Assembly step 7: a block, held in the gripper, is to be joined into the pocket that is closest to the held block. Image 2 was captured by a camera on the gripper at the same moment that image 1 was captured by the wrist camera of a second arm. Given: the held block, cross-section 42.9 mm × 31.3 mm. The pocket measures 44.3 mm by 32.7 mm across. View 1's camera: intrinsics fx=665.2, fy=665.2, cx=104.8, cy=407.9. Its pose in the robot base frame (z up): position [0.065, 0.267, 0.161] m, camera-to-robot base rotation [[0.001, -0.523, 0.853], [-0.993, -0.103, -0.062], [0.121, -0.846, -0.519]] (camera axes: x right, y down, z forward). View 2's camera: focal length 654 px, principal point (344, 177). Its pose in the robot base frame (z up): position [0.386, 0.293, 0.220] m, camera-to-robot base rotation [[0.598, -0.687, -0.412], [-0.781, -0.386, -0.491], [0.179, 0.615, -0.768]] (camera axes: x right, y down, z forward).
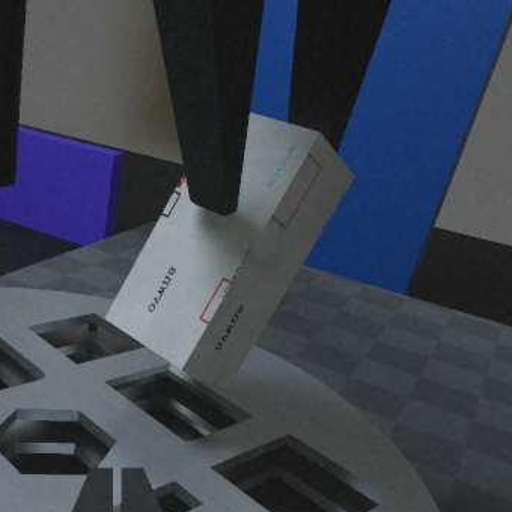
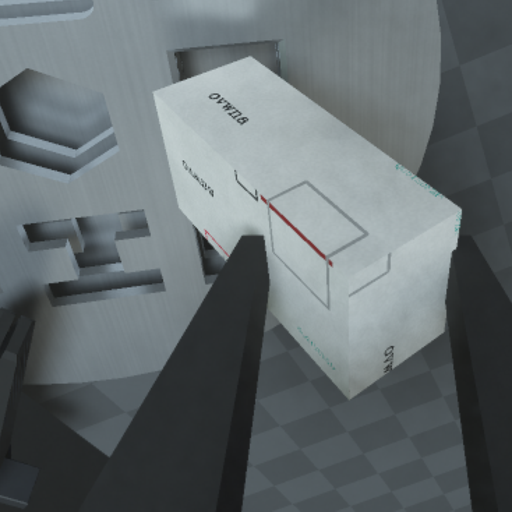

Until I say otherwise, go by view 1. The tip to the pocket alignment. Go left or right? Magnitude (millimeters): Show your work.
Tip at (165, 353), pocket at (177, 399)
Gap along the axis ≈ 19.5 mm
Pushed straight in, it lands at (157, 397)
Its miss has a component of 20.5 px left
Scale that way ≈ 2.56 px/mm
Offset = 20.5 / 2.56 = 8.0 mm
Answer: Right, 8.0 mm

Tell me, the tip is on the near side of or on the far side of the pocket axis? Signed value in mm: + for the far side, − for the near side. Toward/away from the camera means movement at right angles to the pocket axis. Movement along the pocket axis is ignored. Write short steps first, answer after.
View 1: tip at (165, 353), pocket at (177, 399)
View 2: tip at (213, 134), pocket at (235, 109)
Let g be the gap along the axis, d the offset away from view 1's camera, and s the offset to the right in view 1
s ≈ -8.0 mm
In view 1 it looks 15.8 mm out along the axis: 0.87 g + 0.49 d + 0.01 s = 15.8
In view 2 it looks 6.9 mm out along the axis: 0.54 g - 0.59 d + 0.61 s = 6.9
Solving: g = 19.5 mm, d = -2.2 mm
Answer: -2.2

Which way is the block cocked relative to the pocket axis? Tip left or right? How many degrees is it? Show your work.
Tip at (165, 353)
50 mm back along its center line: (234, 233)
If it were straight, that would be at (190, 221)
The difference has a component of 46.6 px right
At about 2.88 px/mm, that's 46.6 / 2.88 = 16.2 mm
Its tail end leans asin(16.2 / 50) = 19° that way, so its tip points left
Answer: Left, 19 degrees

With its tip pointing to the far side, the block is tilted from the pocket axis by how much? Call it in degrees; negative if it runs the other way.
-21
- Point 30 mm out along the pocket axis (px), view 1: (192, 329)
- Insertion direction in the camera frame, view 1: [-0.12, 0.85, 0.52]
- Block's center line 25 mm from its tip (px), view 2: (257, 174)
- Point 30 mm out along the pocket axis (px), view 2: (240, 163)
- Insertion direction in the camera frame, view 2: [-0.18, -0.62, 0.77]
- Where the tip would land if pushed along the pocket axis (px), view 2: (212, 100)

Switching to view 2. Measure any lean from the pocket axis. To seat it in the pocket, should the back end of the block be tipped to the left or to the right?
left

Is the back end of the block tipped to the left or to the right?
right

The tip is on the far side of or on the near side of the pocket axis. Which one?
Near side
